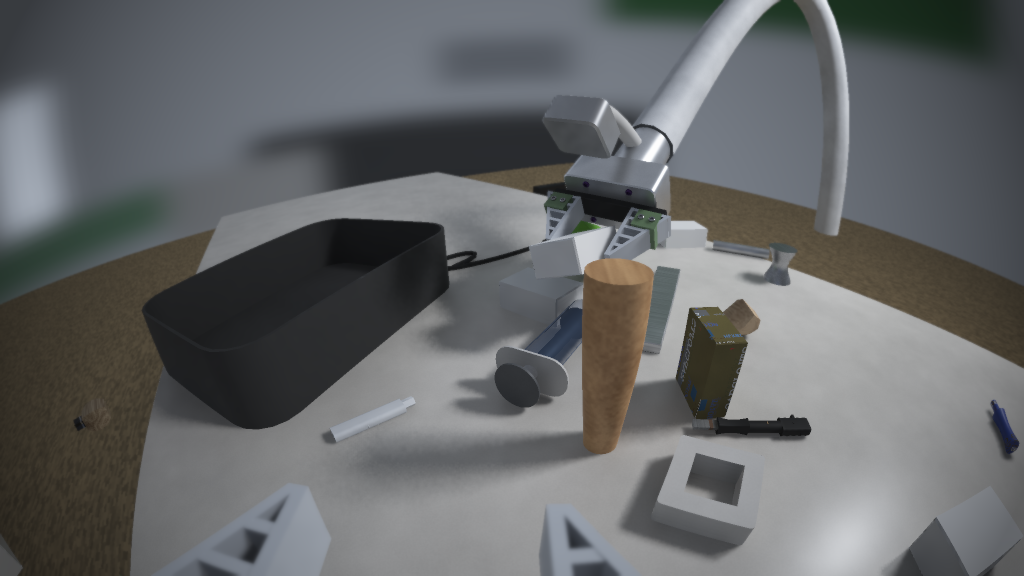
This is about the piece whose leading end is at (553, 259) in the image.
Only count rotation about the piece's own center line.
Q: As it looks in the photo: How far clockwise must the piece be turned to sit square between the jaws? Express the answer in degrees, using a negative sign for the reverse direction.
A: 22.5

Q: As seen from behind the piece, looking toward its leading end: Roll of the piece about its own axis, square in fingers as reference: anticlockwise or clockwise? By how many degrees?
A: 22.5° clockwise

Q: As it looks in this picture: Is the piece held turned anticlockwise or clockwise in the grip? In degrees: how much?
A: 22.5° anticlockwise

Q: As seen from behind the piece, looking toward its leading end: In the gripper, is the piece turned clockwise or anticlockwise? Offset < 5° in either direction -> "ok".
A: clockwise
